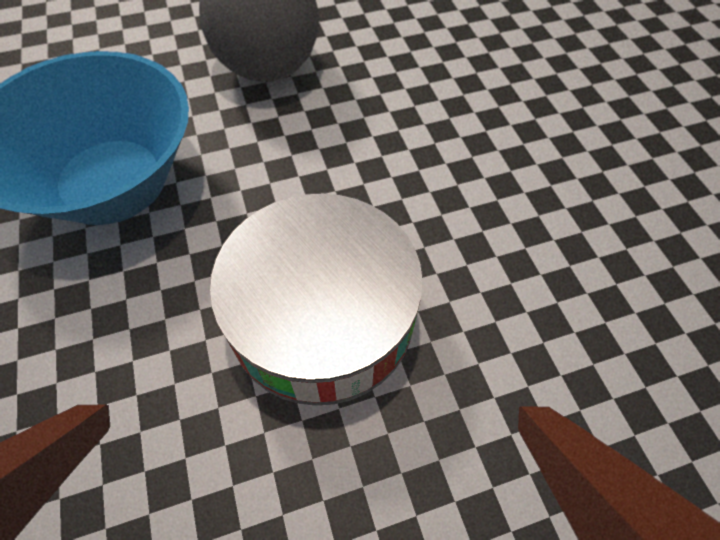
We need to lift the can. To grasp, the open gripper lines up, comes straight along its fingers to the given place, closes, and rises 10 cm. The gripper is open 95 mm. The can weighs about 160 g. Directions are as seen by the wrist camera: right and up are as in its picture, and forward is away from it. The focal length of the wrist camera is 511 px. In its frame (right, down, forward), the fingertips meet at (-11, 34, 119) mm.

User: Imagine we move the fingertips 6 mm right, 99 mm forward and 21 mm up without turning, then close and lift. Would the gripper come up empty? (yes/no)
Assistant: yes

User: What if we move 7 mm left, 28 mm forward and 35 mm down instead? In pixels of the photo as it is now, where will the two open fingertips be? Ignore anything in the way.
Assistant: (131, 508) and (462, 510)

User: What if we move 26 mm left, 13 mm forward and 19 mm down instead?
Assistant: (35, 476) and (402, 477)

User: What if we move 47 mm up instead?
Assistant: (109, 214) and (518, 216)

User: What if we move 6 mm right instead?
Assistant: (134, 415) and (542, 417)
